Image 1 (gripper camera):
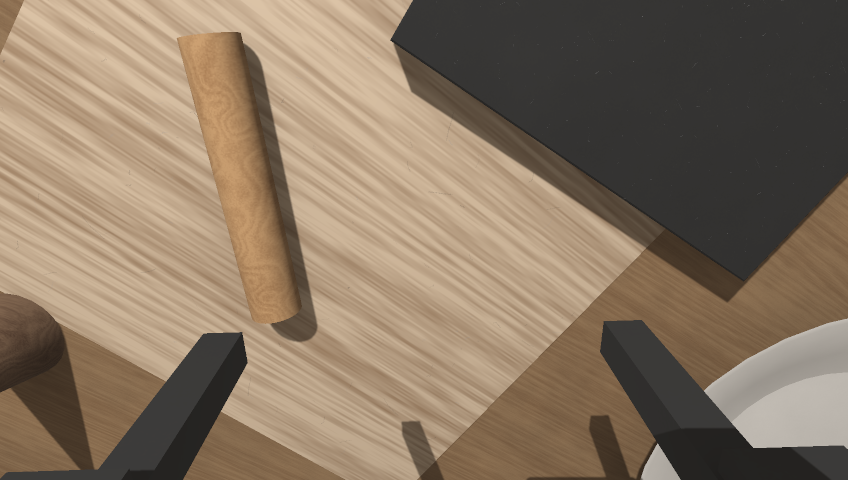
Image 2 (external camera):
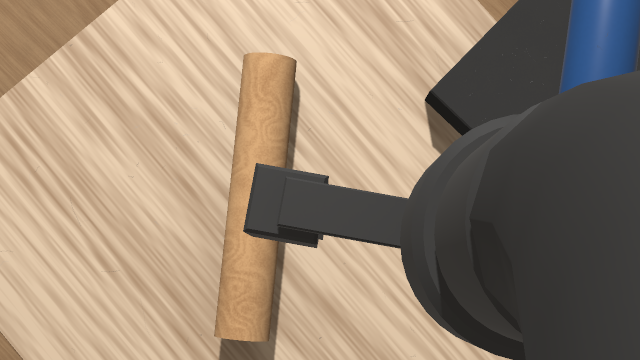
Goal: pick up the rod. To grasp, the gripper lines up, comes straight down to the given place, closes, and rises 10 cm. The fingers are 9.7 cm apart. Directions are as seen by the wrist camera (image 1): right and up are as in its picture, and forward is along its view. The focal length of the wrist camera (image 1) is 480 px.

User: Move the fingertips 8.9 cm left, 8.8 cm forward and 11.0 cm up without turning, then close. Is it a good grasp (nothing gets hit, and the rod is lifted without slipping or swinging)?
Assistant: Yes

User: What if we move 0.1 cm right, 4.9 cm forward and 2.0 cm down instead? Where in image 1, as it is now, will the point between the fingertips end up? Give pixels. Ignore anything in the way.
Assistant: (426, 367)

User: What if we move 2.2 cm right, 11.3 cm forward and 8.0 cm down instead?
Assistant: (466, 450)

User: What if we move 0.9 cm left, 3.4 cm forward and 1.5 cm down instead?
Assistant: (397, 363)

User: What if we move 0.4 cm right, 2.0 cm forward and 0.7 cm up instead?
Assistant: (436, 306)
